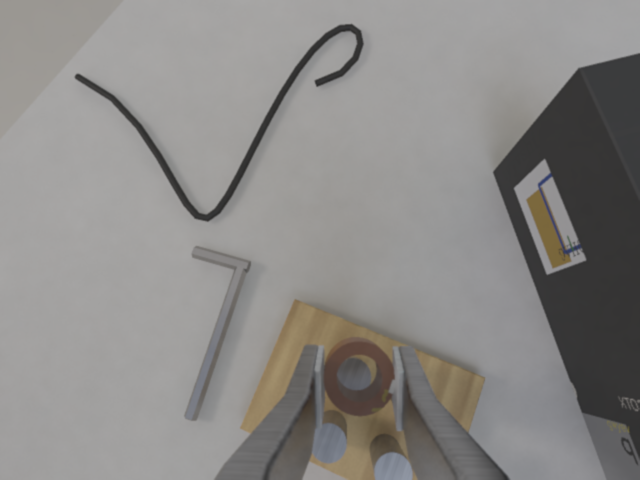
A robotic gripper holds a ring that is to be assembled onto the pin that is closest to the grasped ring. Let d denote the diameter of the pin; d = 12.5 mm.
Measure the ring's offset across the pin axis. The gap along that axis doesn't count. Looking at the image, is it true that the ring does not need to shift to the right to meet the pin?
Yes
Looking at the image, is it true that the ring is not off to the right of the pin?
No
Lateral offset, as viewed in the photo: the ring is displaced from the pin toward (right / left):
Right
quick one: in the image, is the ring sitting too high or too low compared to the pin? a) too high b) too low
a
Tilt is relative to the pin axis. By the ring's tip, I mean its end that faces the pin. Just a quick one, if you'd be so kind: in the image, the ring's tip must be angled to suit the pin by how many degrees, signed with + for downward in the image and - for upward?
+6°
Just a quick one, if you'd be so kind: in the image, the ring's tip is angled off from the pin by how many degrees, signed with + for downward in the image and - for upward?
-6°
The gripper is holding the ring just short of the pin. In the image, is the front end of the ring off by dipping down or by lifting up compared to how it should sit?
up
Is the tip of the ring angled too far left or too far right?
Too far left
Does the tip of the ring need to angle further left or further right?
Further right
